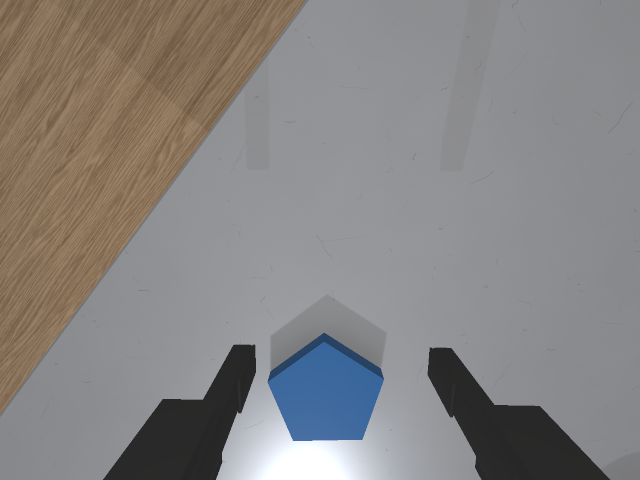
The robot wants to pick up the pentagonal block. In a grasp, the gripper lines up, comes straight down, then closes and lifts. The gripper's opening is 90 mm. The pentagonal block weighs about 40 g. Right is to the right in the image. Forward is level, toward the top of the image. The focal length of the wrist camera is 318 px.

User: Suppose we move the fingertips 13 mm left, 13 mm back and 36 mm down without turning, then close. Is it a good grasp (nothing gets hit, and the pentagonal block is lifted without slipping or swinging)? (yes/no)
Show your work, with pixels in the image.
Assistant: Open fingertips: [248, 345] and [388, 347]
Their height above the table: 8 mm
Way in: clear.
The fingers overlap it by 4 mm from their tips.
They meet a corner or a slope.
That's too steep for friction to hold.
Answer: no
